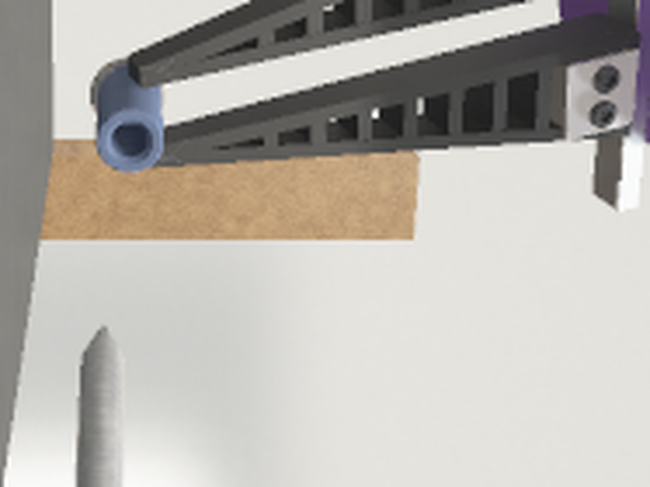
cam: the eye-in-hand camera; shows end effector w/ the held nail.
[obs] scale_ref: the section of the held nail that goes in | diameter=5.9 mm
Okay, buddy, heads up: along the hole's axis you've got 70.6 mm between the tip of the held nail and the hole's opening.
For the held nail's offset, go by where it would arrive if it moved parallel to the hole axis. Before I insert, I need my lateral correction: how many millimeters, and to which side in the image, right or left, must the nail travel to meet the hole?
4 mm, right

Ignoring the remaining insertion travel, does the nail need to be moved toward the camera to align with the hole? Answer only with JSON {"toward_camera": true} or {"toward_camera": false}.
{"toward_camera": false}

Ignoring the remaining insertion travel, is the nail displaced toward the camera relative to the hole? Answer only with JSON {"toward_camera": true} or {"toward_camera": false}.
{"toward_camera": true}

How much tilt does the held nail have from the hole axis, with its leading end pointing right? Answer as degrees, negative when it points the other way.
0

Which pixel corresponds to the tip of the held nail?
[103, 327]

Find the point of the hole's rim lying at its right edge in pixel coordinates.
[148, 142]

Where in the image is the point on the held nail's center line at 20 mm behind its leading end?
[101, 406]

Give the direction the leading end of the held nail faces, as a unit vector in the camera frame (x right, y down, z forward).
[0.01, -0.51, 0.86]

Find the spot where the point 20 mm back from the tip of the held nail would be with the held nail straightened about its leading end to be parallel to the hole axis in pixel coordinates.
[101, 406]

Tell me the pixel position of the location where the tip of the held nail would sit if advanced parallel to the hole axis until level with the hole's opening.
[109, 133]
